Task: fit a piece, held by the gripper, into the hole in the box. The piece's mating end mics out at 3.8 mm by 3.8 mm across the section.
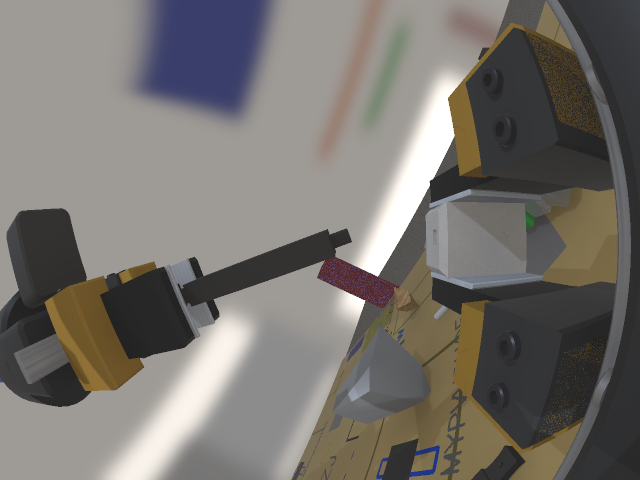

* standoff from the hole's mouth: 23 mm

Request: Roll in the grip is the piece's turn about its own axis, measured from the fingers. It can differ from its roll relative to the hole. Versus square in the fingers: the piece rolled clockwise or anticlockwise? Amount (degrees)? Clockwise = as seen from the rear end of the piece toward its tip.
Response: Hard to tell from this view: somewhere between 21 degrees clockwise and 13 degrees anticlockwise. A closer look or another angle would help.
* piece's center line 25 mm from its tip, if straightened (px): (262, 236)

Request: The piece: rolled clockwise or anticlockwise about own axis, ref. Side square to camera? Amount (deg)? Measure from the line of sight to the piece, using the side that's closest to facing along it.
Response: Hard to tell from this view: probably between 15 degrees clockwise and 18 degrees anticlockwise. I'd look again from closer, or from another side.
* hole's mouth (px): (434, 237)

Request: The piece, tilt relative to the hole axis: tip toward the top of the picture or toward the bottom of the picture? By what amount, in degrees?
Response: up, 19 degrees
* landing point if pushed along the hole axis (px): (434, 233)
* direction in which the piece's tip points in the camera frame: [0.93, -0.35, -0.09]
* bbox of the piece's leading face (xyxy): [346, 228, 352, 242]

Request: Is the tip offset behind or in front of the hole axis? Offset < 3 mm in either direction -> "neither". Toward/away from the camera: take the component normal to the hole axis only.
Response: neither
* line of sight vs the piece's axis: 89 degrees
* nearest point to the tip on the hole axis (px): (349, 238)

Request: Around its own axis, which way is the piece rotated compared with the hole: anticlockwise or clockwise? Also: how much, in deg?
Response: Hard to tell from this view: somewhere between 16 degrees clockwise and 17 degrees anticlockwise. I'd look again from closer, or from another side.
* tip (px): (349, 234)

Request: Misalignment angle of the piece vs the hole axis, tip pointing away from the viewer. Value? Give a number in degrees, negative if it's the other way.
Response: 4
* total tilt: 20 degrees
